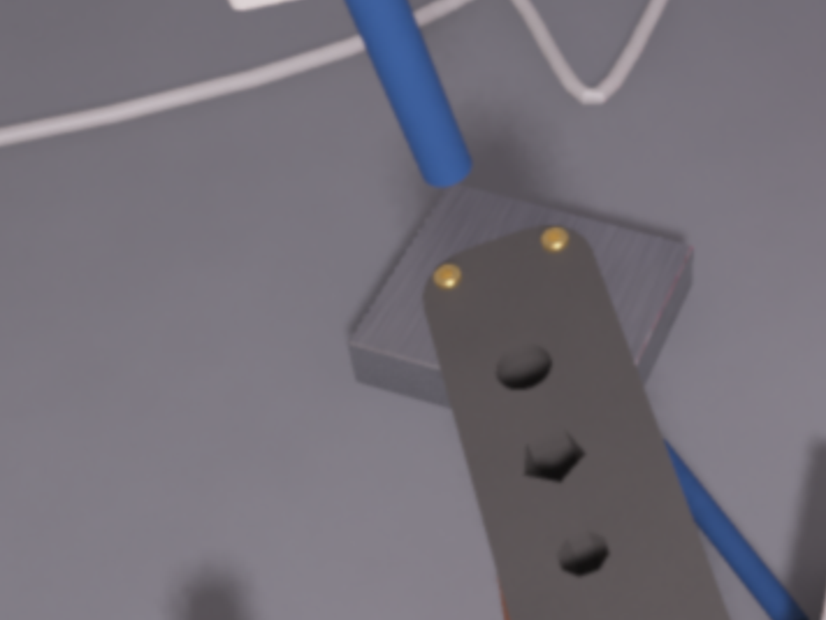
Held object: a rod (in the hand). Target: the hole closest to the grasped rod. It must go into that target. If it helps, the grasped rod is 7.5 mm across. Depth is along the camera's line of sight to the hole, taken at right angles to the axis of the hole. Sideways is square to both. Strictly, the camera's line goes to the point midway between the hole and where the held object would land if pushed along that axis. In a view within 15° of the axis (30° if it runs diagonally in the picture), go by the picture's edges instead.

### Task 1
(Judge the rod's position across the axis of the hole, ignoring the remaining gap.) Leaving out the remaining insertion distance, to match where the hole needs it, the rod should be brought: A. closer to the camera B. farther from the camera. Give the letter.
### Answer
A
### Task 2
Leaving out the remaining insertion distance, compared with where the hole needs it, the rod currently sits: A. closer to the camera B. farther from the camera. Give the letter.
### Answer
B
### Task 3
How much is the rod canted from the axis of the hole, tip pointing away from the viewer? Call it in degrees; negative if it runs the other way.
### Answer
0
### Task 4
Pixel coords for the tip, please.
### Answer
(446, 167)
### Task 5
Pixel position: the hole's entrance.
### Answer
(523, 367)
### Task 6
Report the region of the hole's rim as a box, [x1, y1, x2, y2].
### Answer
[496, 344, 551, 390]
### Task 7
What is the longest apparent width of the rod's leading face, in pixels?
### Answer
52 px
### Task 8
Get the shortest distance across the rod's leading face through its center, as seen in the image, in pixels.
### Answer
36 px
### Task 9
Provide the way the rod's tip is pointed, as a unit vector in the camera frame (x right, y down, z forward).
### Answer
[0.14, 0.51, 0.85]
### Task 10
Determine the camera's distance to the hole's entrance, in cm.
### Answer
24.8 cm
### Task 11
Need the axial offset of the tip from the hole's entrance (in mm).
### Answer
40.4 mm
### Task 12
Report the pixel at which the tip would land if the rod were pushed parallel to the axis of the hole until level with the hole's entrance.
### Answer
(521, 345)
